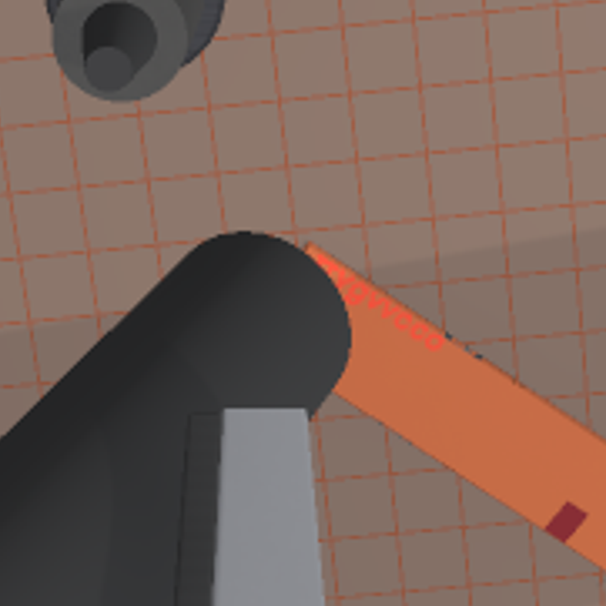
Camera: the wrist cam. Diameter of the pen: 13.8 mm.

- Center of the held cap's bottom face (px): [259, 322]
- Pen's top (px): [108, 69]
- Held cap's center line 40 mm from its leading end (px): [48, 564]
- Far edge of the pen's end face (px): [104, 91]
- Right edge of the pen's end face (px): [131, 74]
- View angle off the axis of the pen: 19 deg
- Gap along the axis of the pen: 7 mm
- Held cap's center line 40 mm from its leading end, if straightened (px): [236, 571]
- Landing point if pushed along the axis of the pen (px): [262, 290]

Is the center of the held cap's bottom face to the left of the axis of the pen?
No

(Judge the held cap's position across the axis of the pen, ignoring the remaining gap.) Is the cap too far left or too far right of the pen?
right

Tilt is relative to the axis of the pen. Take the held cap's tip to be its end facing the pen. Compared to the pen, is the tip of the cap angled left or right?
Right.

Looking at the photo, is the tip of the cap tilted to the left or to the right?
To the right.

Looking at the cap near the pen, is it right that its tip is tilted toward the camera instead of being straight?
Yes

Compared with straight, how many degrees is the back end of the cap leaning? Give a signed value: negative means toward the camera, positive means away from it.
+5°

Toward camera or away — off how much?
18 mm away from the camera.

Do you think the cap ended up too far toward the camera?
No
